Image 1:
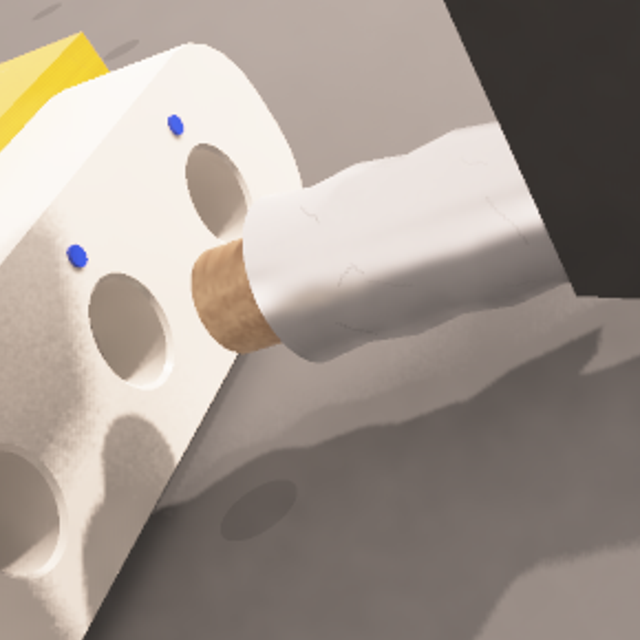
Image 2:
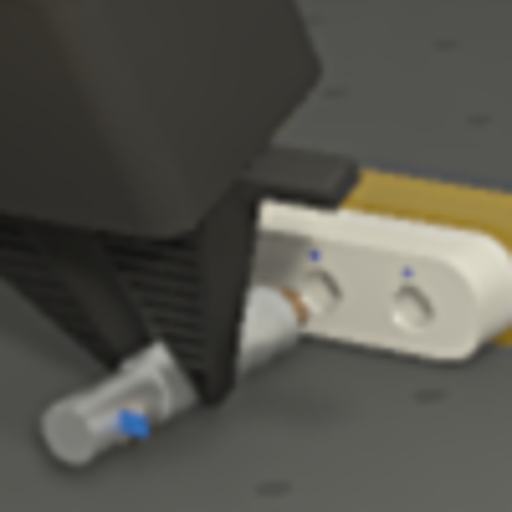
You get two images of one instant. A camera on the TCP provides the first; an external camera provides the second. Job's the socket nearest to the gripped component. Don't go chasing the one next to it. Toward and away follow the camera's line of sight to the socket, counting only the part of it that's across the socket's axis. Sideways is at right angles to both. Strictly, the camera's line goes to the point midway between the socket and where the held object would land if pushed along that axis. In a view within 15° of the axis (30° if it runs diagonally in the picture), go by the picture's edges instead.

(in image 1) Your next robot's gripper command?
It's lined up and straight, so push it straight in.
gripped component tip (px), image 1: (225, 302)
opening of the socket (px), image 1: (133, 331)
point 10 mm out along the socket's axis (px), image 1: (225, 302)
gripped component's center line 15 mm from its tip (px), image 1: (373, 255)
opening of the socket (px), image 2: (319, 291)
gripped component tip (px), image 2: (291, 307)
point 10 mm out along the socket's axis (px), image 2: (291, 307)
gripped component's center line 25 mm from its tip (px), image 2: (217, 349)
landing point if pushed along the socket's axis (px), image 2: (319, 291)
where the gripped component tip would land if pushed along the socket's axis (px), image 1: (132, 331)

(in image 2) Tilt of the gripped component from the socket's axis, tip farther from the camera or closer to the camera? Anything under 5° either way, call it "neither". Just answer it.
neither
